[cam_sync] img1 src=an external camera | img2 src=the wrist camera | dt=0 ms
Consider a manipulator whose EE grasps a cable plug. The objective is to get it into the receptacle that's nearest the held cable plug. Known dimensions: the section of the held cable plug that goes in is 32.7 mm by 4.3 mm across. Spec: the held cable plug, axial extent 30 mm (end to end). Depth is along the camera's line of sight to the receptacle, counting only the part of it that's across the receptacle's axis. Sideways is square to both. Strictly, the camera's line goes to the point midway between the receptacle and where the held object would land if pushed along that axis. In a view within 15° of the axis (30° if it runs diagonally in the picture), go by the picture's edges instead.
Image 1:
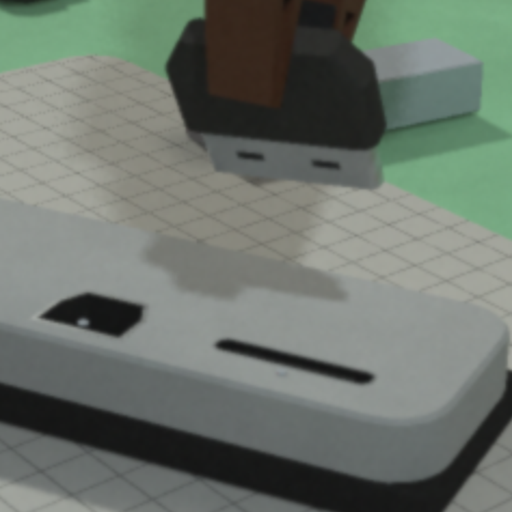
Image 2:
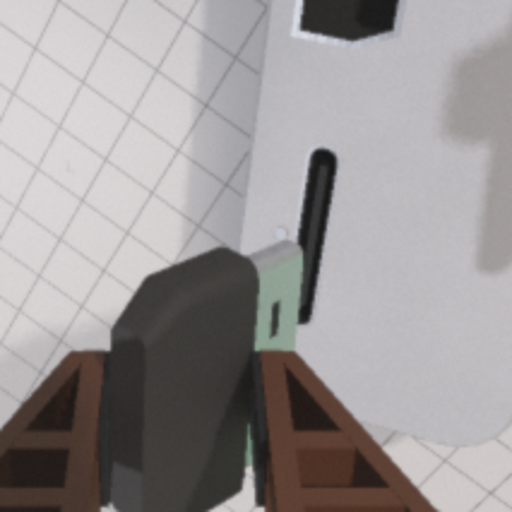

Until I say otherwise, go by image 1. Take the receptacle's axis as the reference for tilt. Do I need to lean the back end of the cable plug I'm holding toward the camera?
No.

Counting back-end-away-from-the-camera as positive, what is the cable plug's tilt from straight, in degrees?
-21 degrees

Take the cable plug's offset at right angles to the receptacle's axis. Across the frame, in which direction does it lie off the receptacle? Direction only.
right

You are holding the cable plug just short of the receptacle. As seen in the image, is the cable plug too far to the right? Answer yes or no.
Yes

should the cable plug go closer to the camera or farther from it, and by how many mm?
closer to the camera, 6 mm

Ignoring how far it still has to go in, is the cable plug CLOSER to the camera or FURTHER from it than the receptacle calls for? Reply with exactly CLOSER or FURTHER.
FURTHER

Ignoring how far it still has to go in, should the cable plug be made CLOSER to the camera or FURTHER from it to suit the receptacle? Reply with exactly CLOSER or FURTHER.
CLOSER

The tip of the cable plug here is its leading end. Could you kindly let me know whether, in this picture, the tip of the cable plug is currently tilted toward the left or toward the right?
The tip is tilted toward the right.

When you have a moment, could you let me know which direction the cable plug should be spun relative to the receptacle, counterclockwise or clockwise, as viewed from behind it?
Clockwise

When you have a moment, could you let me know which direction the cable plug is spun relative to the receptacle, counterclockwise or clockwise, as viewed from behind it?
Counterclockwise
